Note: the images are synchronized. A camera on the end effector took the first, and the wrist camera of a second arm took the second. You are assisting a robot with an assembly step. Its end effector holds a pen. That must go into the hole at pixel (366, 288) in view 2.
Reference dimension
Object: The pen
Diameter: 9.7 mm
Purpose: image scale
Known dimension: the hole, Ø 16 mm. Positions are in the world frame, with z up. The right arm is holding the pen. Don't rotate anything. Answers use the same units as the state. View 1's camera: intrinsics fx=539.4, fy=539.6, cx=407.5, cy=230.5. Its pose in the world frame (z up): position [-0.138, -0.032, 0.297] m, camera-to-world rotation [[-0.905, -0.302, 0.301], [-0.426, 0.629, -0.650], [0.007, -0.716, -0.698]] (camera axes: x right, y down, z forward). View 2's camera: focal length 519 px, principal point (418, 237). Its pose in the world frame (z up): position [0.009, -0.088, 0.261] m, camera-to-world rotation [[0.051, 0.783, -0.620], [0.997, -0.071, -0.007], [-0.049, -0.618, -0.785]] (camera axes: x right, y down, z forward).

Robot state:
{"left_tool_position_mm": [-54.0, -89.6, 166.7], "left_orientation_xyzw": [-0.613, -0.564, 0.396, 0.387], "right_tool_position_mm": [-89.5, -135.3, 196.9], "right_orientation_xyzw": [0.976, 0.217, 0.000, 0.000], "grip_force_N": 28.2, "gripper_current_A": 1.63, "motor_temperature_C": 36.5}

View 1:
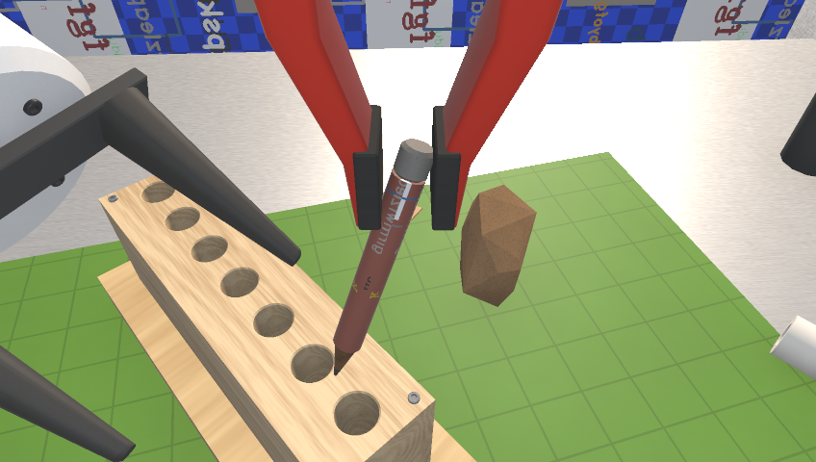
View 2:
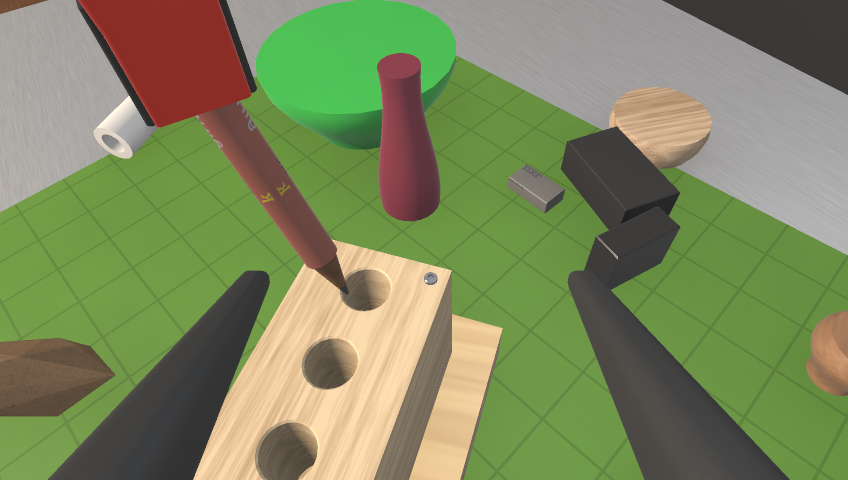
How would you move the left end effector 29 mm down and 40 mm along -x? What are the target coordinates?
[-94.0, -89.6, 137.7]

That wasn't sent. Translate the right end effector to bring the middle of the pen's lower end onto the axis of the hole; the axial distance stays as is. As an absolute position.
[-99.0, -131.5, 196.9]
